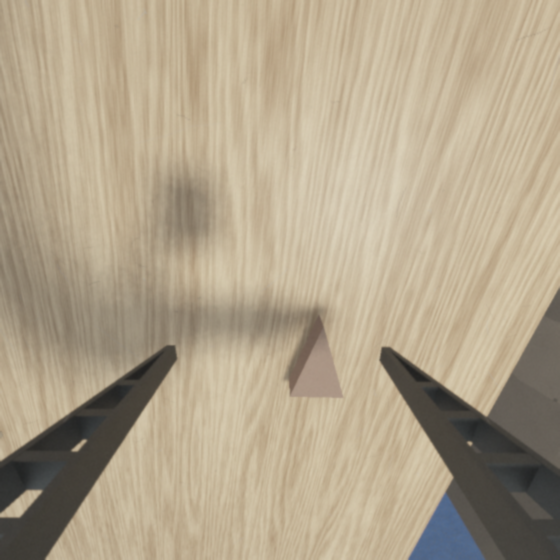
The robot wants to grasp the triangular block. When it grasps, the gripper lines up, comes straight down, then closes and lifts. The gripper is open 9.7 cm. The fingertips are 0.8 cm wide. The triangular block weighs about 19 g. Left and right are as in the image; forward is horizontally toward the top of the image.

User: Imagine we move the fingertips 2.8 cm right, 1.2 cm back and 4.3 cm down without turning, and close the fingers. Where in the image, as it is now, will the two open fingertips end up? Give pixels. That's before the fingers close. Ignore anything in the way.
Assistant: (248, 327) and (390, 328)

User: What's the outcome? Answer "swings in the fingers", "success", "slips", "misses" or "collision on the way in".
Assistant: success

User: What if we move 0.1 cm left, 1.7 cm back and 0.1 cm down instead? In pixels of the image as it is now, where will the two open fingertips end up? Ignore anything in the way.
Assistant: (180, 380) and (373, 381)

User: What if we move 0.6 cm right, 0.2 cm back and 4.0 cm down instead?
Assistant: (214, 316) and (361, 317)

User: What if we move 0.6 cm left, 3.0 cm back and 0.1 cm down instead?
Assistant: (174, 400) and (360, 401)

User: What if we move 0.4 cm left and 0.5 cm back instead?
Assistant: (170, 360) and (370, 362)

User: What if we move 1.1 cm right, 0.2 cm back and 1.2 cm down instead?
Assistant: (207, 341) and (389, 343)
